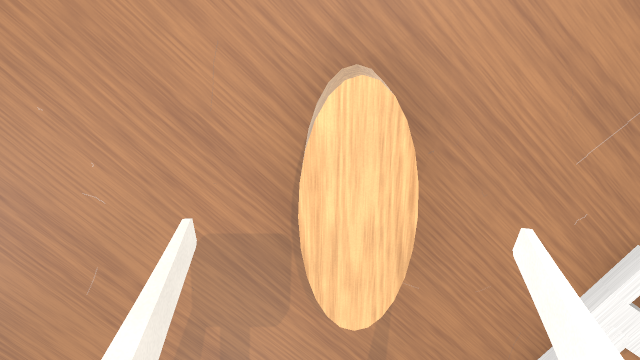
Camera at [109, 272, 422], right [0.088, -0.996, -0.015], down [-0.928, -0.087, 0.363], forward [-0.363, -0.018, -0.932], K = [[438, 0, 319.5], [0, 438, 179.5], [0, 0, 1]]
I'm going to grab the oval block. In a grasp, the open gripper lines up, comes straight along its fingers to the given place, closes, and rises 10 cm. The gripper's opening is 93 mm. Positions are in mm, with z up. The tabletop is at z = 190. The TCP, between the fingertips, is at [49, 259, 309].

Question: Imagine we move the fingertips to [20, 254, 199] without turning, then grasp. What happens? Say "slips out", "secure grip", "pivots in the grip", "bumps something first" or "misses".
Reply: secure grip

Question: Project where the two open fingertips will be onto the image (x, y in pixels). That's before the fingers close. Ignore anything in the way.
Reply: [260, 183] and [430, 188]

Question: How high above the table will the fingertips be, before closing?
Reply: 9 mm

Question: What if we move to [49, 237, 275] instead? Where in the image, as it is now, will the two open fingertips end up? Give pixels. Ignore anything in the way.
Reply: [281, 190] and [537, 197]

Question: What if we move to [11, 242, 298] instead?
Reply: [252, 316] and [521, 325]
